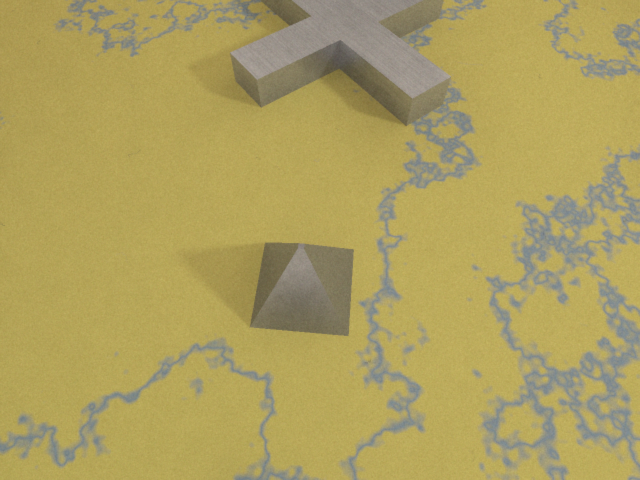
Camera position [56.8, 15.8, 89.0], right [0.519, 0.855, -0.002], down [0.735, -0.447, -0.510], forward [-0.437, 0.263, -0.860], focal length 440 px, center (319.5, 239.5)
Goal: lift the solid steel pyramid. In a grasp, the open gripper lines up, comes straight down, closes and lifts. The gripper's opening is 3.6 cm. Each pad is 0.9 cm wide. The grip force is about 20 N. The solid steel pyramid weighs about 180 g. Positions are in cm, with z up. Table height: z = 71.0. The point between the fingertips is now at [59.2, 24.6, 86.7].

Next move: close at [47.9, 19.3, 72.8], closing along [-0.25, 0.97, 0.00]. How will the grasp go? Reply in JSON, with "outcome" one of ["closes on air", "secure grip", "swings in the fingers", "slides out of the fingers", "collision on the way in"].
{"outcome": "slides out of the fingers"}
